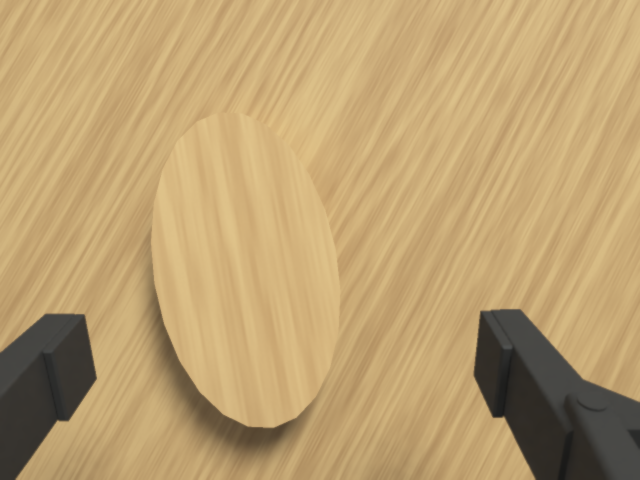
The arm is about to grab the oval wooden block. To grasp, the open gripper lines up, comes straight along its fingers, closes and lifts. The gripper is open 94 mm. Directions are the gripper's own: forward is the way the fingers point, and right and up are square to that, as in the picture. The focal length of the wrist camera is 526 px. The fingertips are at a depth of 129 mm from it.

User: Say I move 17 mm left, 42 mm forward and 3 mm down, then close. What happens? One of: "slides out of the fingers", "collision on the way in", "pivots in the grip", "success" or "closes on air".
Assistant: success
